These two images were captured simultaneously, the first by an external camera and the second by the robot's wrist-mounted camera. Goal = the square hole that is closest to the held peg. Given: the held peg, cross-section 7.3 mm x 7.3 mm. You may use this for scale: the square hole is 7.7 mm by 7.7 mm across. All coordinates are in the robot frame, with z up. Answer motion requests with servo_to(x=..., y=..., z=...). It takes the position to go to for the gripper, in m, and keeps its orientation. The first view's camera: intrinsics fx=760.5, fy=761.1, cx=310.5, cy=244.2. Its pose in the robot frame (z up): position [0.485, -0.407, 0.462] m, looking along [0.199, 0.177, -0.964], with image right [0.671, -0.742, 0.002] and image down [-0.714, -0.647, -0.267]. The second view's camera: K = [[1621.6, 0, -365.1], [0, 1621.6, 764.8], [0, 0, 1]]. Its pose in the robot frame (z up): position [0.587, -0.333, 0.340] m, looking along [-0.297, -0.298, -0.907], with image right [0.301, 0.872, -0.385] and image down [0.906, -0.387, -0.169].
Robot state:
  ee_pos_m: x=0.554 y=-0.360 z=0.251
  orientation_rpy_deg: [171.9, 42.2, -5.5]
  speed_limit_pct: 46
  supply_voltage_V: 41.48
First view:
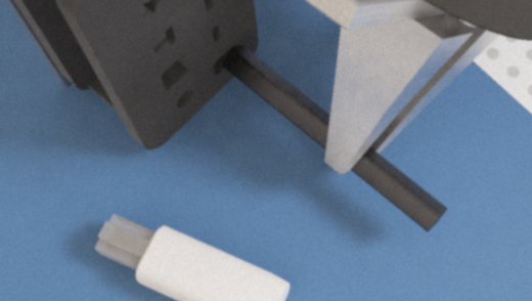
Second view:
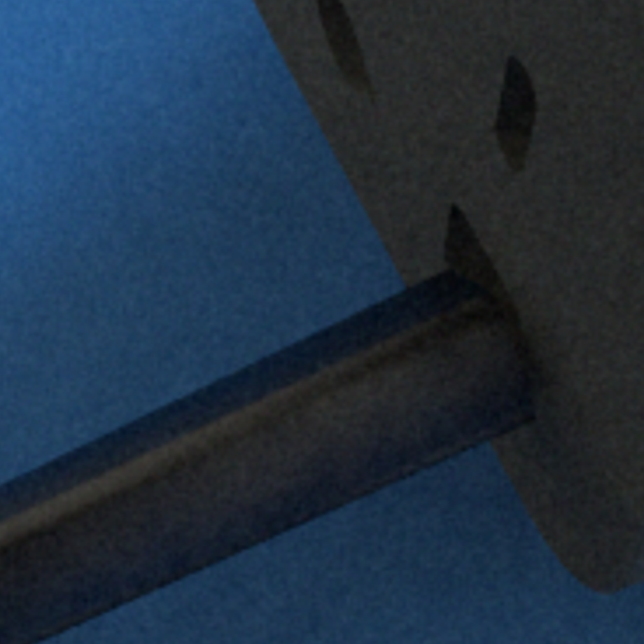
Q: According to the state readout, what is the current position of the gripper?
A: x=0.554 y=-0.360 z=0.251
